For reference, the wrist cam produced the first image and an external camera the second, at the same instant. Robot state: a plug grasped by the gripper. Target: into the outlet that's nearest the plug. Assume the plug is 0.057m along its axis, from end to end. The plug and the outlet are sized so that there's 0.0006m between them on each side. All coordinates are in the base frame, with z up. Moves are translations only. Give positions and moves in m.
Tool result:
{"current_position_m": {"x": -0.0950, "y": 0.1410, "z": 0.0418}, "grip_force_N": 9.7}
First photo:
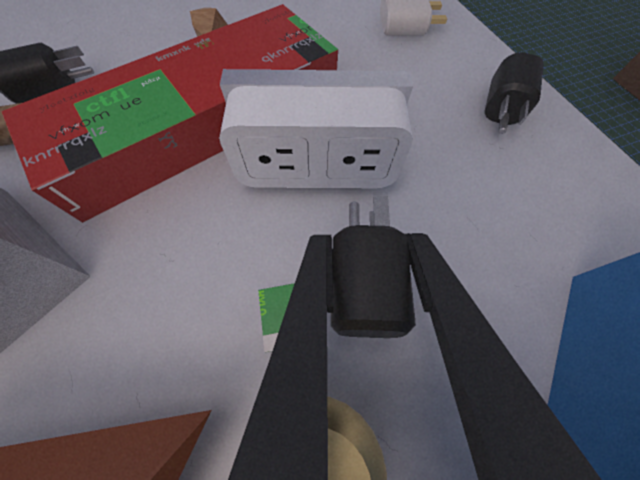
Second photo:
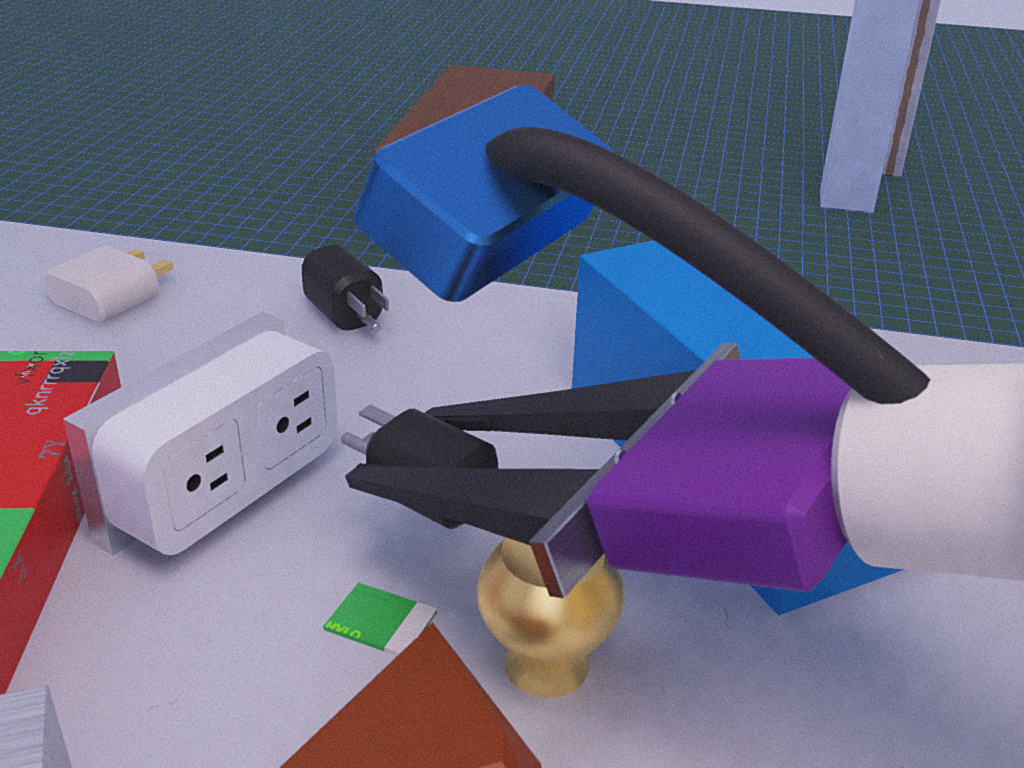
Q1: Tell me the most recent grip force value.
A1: 9.7 N
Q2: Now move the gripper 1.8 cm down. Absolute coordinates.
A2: {"x": -0.0950, "y": 0.1410, "z": 0.0238}
